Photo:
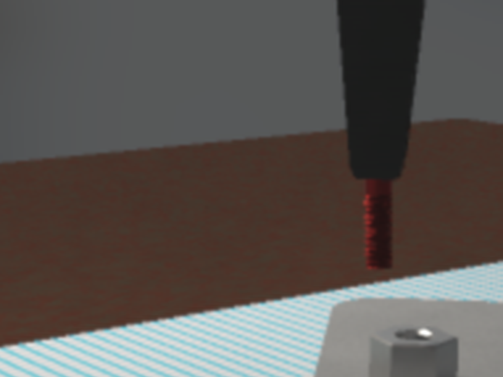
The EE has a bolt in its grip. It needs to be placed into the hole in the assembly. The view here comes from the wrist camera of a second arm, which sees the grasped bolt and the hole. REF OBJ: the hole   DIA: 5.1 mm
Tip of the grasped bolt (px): (379, 266)
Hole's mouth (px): (414, 335)
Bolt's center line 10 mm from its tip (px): (378, 198)
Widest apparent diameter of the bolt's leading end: 28 px
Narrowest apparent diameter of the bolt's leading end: 7 px
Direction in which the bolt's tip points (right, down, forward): [0.03, 0.98, 0.19]
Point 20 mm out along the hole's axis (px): (418, 199)
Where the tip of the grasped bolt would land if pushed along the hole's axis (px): (377, 336)
